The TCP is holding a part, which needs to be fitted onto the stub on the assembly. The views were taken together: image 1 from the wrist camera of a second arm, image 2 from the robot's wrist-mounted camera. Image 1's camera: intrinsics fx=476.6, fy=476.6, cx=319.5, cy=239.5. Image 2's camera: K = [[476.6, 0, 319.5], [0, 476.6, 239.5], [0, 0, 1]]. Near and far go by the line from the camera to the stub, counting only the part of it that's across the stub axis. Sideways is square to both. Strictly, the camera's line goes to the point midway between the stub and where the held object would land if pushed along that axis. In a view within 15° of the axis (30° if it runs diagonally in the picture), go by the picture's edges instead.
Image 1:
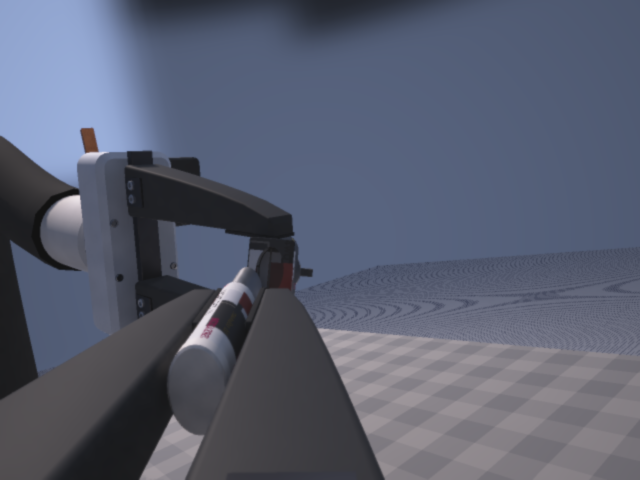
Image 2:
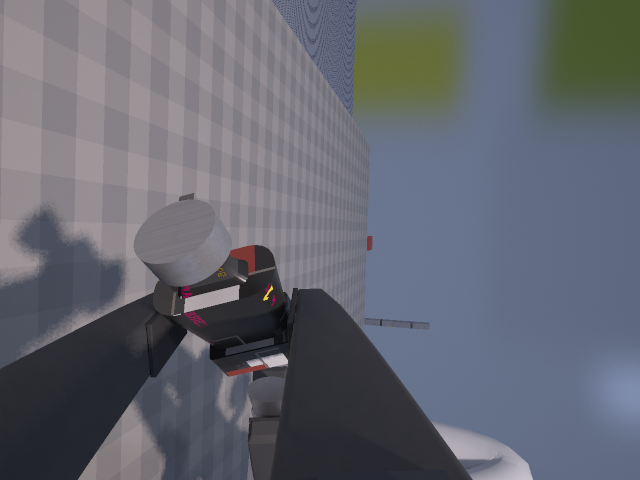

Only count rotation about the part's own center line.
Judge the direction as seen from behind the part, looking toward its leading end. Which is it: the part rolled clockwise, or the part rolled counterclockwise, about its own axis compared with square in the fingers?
Counterclockwise
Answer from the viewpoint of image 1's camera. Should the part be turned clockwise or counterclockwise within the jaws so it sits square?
Counterclockwise
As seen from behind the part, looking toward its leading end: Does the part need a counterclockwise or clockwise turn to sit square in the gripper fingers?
Clockwise
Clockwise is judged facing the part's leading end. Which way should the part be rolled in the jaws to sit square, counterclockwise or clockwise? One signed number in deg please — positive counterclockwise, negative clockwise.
5
